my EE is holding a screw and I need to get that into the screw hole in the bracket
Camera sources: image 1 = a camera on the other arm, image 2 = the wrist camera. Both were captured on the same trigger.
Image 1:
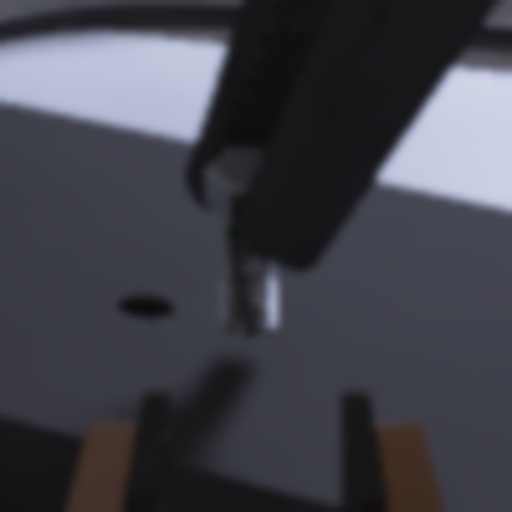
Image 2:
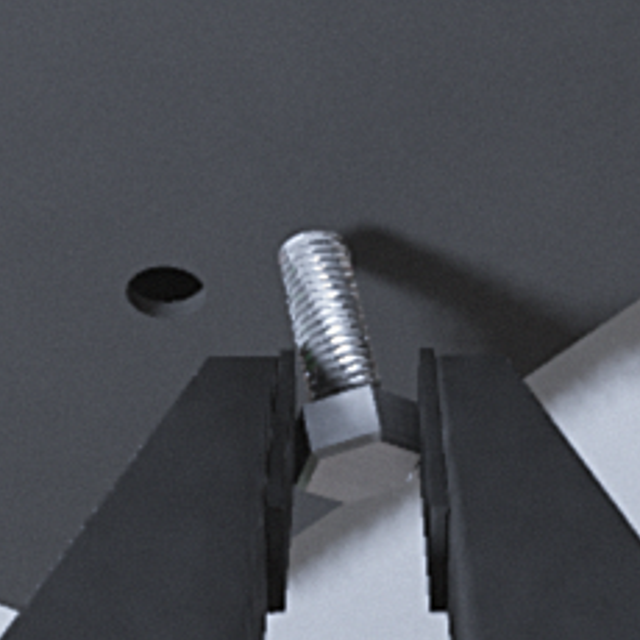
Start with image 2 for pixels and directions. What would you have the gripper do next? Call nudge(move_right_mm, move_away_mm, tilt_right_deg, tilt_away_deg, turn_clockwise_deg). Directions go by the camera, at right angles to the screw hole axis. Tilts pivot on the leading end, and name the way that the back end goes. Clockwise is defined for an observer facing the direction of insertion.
nudge(-12.7, 9.1, -9, -6, 0)
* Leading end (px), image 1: (247, 324)
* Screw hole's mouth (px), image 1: (147, 306)
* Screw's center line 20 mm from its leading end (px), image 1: (251, 179)
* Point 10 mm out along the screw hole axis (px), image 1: (152, 231)
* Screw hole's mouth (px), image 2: (165, 293)
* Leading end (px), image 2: (312, 250)
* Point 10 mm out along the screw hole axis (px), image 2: (161, 379)
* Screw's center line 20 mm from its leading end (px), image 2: (358, 453)
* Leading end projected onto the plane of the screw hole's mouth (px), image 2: (311, 224)
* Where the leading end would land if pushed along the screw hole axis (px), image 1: (245, 348)
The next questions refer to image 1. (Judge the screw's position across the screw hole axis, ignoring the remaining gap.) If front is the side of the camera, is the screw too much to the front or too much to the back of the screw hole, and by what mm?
Too much to the front, 9.7 mm.
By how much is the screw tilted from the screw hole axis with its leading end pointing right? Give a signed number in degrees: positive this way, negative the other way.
+3
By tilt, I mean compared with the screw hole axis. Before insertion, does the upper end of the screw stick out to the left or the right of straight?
left
